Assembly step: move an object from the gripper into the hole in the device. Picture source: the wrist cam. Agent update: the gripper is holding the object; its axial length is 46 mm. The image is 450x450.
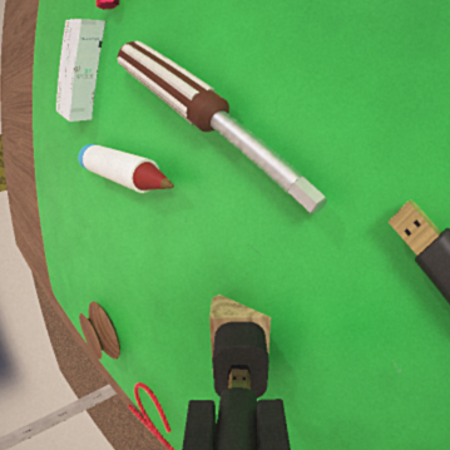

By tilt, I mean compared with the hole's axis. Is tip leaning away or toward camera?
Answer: away

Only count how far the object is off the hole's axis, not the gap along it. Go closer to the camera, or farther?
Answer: Closer.

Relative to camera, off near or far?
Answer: Far

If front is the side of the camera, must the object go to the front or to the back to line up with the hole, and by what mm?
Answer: To the front, 1.6 mm.

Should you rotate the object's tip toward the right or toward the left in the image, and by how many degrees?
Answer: Toward the left, 3°

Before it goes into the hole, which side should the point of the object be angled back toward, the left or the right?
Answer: It should be angled back toward the left.

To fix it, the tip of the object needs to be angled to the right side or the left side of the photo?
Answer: It needs to be angled to the left side.
